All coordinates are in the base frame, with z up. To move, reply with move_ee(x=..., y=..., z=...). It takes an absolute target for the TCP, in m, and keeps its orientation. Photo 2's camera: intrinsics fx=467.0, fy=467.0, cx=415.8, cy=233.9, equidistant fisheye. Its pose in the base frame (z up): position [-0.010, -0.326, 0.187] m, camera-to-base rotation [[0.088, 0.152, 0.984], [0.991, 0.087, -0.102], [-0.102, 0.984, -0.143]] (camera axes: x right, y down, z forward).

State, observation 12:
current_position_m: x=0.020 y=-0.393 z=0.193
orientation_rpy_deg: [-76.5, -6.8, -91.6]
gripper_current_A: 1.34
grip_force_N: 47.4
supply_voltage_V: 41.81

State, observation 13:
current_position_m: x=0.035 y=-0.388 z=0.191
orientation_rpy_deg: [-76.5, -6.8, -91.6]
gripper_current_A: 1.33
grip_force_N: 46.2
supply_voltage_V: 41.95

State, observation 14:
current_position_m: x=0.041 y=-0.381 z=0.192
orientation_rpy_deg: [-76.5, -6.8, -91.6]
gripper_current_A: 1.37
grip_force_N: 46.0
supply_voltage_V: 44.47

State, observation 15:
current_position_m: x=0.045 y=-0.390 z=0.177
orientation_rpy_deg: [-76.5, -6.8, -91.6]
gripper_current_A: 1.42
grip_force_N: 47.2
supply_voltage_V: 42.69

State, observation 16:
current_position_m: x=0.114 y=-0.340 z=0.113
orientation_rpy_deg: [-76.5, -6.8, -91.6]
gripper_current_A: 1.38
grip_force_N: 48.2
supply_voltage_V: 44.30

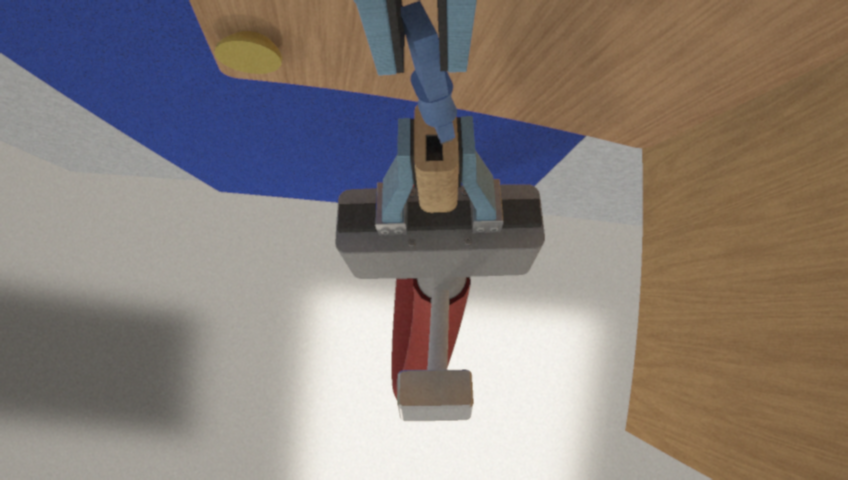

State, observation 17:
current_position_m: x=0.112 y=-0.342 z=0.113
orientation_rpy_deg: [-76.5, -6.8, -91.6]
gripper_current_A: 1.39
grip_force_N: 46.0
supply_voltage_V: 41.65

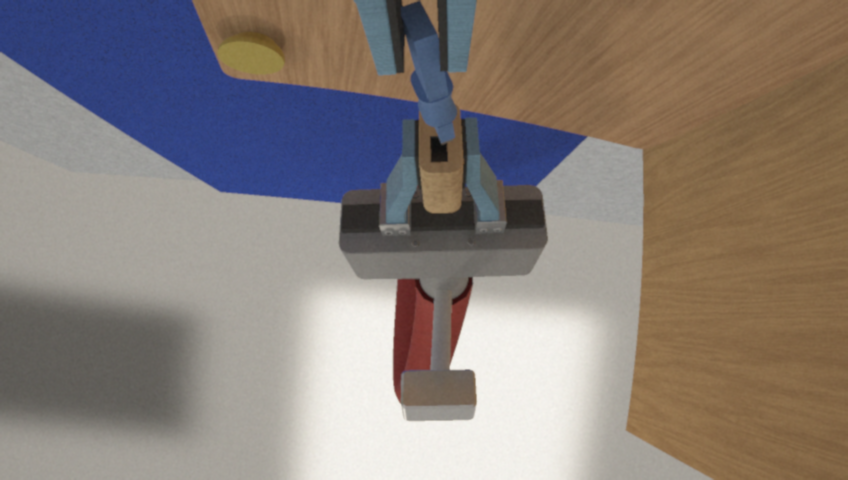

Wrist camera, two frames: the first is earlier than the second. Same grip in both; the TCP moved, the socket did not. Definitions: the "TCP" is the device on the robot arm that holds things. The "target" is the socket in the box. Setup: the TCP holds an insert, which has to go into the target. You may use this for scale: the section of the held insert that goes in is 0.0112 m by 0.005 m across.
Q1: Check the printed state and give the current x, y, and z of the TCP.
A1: x=0.112 y=-0.342 z=0.113

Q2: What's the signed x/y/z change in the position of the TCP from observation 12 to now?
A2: x=0.092 y=0.051 z=-0.080

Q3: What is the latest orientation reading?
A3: [-76.5, -6.8, -91.6]
